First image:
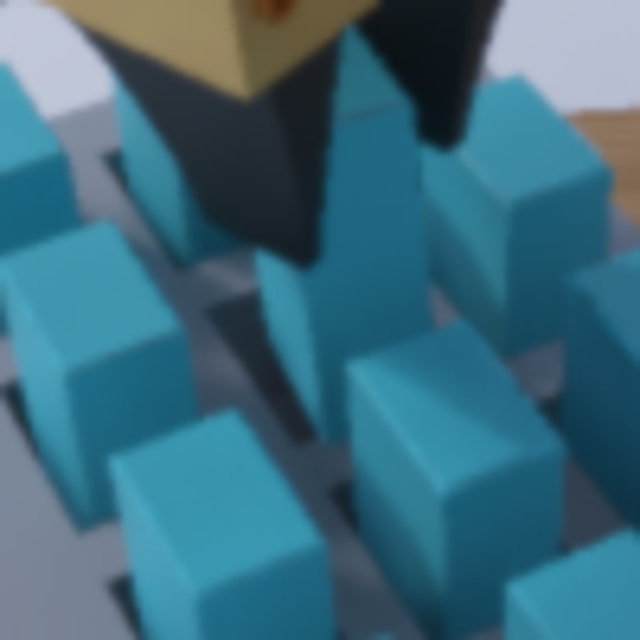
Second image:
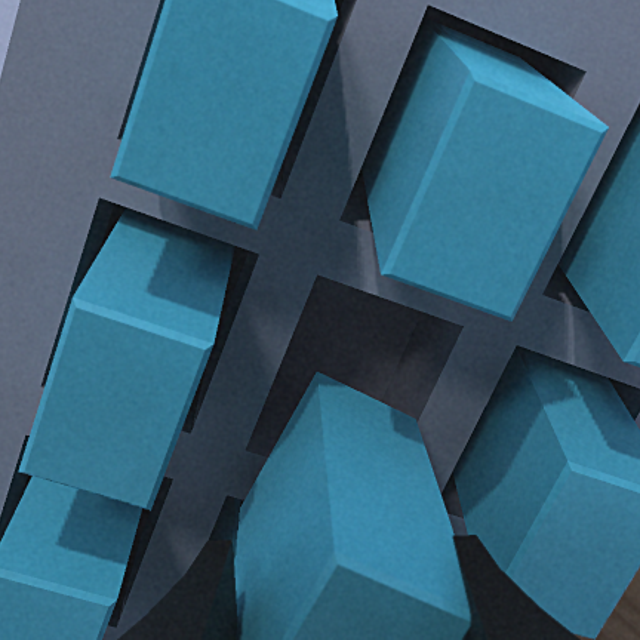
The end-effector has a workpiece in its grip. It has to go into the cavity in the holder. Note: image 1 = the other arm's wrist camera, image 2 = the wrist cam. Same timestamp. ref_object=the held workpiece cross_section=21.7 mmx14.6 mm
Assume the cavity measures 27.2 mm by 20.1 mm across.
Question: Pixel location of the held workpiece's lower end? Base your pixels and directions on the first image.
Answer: (356, 378)

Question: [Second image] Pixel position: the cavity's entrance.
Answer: (352, 389)

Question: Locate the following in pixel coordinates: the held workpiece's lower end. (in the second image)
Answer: (327, 461)

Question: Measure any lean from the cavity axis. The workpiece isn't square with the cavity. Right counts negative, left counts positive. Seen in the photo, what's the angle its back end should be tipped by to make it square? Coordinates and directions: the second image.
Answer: 2°

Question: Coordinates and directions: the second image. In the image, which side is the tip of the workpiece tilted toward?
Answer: Left

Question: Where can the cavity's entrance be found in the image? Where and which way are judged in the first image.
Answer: (320, 347)

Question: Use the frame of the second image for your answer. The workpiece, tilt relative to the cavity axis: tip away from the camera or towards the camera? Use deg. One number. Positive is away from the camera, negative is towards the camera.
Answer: 6

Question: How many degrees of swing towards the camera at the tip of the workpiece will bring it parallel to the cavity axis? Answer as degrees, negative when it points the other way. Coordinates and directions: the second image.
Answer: 6

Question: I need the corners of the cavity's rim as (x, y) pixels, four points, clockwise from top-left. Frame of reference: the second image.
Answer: (317, 274), (463, 326), (383, 493), (245, 450)

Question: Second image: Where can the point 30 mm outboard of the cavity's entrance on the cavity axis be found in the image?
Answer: (363, 530)

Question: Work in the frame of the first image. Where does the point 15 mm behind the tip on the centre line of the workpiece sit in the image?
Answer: (342, 280)

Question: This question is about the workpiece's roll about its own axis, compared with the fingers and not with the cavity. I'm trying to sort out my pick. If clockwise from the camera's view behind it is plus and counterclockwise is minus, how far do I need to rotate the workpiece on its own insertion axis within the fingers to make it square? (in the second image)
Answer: -29°

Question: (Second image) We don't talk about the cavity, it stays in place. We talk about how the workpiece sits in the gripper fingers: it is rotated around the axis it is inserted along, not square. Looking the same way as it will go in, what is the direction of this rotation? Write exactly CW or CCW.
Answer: CW

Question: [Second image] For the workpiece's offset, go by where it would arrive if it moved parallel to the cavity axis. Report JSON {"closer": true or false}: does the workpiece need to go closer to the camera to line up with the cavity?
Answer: {"closer": true}

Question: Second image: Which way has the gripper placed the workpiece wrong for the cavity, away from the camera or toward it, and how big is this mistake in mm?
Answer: Away from the camera, 9 mm.

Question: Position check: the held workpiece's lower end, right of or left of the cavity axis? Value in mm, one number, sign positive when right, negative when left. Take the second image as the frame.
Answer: -4

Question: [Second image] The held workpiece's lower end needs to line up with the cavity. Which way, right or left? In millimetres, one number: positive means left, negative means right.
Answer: -4

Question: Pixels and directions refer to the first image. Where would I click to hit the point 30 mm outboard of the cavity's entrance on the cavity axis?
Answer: (305, 161)

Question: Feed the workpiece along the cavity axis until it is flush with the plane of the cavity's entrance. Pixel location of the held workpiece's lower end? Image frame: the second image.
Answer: (326, 449)

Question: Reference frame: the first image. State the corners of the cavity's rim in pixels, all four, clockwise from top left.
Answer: (201, 308), (343, 255), (443, 387), (295, 447)

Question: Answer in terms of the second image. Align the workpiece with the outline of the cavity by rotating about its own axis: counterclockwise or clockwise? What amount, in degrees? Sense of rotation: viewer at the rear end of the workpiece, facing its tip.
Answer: 7° counterclockwise

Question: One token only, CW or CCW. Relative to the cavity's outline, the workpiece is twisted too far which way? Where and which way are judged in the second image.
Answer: CW

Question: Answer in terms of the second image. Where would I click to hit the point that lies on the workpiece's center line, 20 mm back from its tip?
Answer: (335, 541)

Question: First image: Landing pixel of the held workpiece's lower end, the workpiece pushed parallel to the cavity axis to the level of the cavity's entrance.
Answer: (357, 395)
